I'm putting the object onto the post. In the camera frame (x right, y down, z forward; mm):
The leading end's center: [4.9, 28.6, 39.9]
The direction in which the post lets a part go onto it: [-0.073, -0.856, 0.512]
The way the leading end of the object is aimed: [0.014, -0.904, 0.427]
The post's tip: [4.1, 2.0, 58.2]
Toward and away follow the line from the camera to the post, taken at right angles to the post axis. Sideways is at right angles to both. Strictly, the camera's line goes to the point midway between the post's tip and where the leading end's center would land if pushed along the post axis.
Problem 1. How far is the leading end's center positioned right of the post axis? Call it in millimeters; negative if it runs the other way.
-1.3
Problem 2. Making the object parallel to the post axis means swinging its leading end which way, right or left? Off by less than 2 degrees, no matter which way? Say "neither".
left
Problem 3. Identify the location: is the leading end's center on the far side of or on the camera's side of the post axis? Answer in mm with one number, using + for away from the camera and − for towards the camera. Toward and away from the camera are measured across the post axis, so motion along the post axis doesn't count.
-2.3
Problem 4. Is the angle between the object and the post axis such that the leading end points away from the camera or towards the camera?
towards
